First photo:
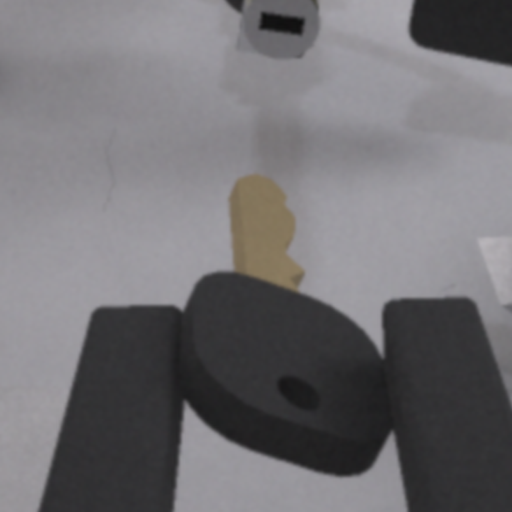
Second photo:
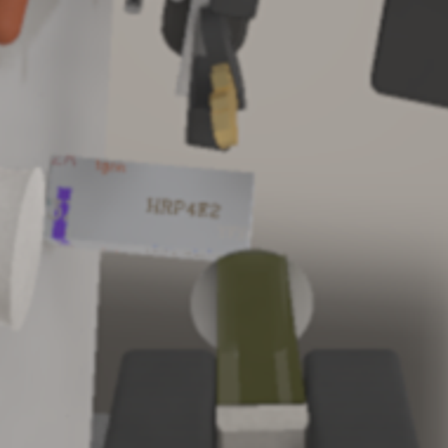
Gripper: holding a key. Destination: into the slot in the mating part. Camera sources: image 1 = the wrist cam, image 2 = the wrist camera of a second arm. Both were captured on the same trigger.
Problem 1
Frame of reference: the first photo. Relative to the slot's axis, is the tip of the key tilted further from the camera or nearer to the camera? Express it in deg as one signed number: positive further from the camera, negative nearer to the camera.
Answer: -1
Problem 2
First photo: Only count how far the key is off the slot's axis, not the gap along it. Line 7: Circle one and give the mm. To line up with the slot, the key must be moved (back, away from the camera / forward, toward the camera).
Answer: Forward, toward the camera, 1.8 mm
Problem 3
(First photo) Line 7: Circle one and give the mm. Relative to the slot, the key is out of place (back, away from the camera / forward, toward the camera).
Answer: Back, away from the camera, 1.8 mm
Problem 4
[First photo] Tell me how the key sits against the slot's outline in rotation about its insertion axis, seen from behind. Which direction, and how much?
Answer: Clockwise, 14 degrees
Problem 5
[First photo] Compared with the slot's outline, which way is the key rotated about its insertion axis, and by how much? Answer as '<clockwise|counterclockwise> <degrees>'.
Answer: clockwise 14
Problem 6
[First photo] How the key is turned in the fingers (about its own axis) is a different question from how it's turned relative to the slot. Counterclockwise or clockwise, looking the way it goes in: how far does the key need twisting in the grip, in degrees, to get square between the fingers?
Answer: counterclockwise, 26 degrees
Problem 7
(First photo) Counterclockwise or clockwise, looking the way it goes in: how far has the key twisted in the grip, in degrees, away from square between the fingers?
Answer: clockwise, 26 degrees
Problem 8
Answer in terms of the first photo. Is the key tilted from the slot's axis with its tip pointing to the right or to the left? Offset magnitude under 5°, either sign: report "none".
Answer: none
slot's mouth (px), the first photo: (281,23)
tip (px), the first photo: (259,186)
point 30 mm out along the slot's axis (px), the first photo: (286,90)
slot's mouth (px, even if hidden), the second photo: (251,304)
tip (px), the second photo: (224,136)
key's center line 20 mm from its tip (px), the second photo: (223,85)
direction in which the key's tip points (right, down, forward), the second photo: [0.02, 0.30, -0.95]
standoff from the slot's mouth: 55.3 mm
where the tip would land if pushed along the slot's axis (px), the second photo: (229,333)
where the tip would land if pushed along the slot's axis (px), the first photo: (259,34)
